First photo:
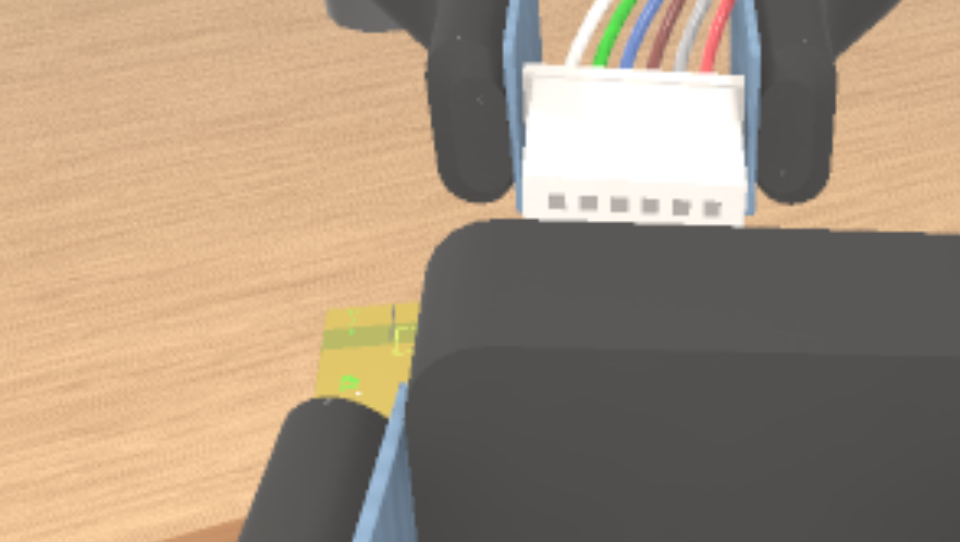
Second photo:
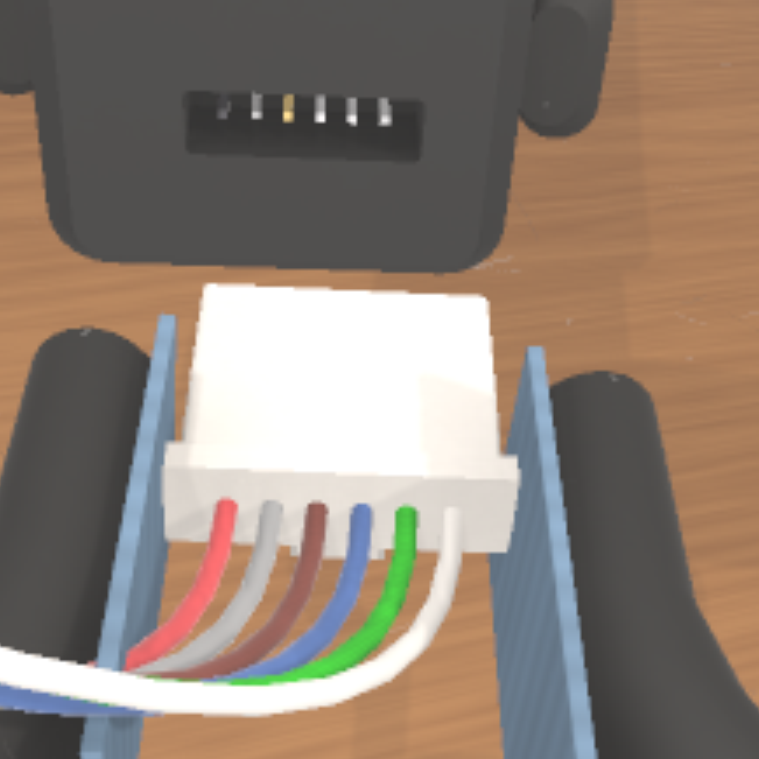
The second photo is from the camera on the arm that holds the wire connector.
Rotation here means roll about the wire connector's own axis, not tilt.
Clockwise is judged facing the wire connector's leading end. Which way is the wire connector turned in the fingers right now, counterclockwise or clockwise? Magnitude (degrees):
clockwise, 3°
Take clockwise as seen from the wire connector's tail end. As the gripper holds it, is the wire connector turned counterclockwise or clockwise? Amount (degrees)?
counterclockwise, 3°
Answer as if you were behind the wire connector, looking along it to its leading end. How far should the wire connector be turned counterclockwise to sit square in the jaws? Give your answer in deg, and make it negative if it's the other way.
-3
